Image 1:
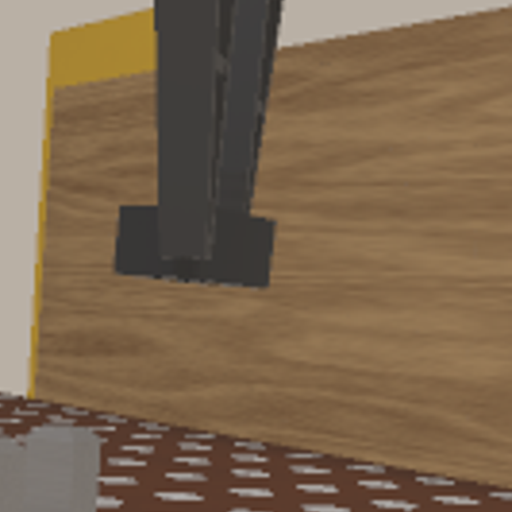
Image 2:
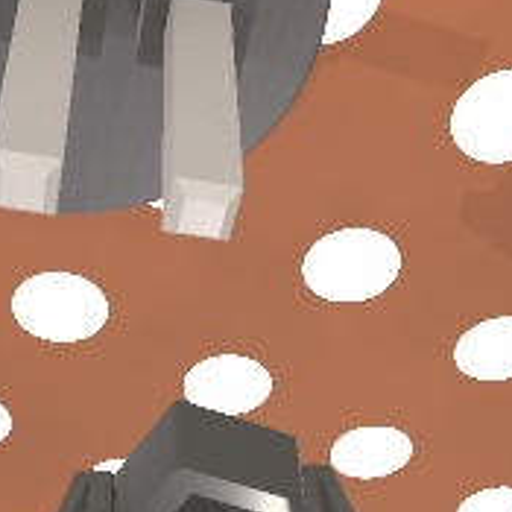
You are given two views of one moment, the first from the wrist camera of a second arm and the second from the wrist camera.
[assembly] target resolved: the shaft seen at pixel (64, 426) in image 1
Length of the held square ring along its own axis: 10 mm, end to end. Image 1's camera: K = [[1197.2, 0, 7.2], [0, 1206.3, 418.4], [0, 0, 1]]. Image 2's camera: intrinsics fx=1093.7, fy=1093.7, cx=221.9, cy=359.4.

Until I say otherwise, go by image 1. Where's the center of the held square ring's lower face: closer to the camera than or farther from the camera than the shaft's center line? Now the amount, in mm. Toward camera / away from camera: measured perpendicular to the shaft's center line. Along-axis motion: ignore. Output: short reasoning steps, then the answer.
Image 1: leading end at [189, 281], shaft at [64, 426]
Image 2: leading end at [204, 455], shaft at [202, 218]
Let g be the gap along the axis, d the offset away from image 1's camera, and s the offset to the right in image 1
s ≈ 17.6 mm
In image 1 it looks 22.7 mm out along the axis: 0.99 g + 0.11 d - 0.01 s = 22.7
In image 2 it looks -0.5 mm across the axis (right is positive): 0.97 d + 0.24 s = -0.5
Solving: g = 23.6 mm, d = -4.9 mm
Answer: 4.9 mm closer
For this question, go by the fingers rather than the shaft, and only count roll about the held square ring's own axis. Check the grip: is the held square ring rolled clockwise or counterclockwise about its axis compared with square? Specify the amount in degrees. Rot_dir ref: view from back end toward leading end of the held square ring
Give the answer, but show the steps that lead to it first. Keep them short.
Across its leading end, its midline runs from [148, 278] to [233, 284]
Square in the fingers, that would run from [134, 276] to [246, 286]
So it's rolled about 30° clockwise
Answer: 30° clockwise
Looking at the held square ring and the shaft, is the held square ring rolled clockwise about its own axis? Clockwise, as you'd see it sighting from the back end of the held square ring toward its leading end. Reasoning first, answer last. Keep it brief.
Across its leading end, its midline runs from [148, 278] to [233, 284]
Matched to the shaft, that would run from [139, 277] to [243, 286]
So it's rolled about 18° clockwise
Answer: yes
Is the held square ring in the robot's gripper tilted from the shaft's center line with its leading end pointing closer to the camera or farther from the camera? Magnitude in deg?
1° closer
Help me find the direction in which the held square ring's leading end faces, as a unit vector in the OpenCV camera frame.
[-0.10, 0.99, 0.10]
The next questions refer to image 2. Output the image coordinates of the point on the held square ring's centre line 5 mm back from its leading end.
[206, 488]
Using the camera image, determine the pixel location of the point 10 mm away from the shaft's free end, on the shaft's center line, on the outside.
[203, 270]
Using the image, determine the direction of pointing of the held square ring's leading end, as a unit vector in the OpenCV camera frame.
[-0.05, -0.74, 0.67]
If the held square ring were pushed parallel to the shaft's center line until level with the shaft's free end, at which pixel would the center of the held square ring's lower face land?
[201, 322]
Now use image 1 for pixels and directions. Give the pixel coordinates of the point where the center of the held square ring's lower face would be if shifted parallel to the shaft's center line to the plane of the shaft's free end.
[178, 438]
